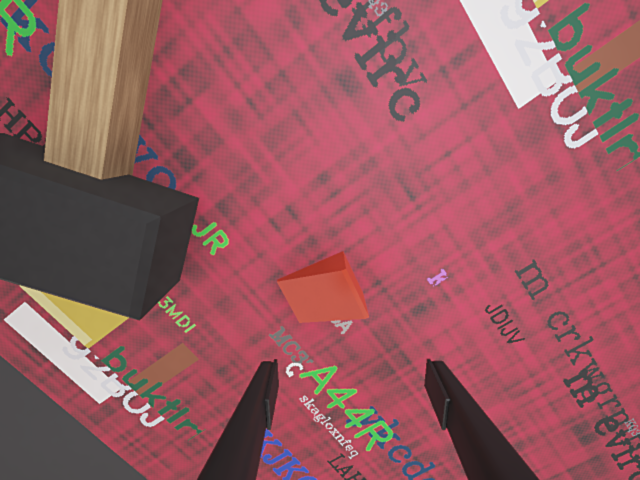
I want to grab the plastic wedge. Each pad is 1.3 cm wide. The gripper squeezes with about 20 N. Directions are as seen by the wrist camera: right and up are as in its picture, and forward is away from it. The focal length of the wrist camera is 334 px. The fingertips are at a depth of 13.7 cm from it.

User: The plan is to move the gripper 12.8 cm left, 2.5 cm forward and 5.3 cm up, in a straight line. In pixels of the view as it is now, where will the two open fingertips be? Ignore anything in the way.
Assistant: (22, 242) and (144, 241)

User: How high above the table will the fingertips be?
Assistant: -0.1 cm

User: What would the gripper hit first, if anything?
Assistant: The mallet

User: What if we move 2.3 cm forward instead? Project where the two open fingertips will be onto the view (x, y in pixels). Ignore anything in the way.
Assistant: (284, 352) and (409, 352)

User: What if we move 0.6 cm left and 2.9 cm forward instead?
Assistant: (274, 348) and (394, 348)

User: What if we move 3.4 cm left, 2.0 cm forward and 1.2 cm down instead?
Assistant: (212, 380) and (339, 379)

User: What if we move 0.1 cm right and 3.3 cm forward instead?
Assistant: (288, 346) and (407, 346)

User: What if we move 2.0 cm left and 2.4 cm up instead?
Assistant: (229, 313) and (375, 313)
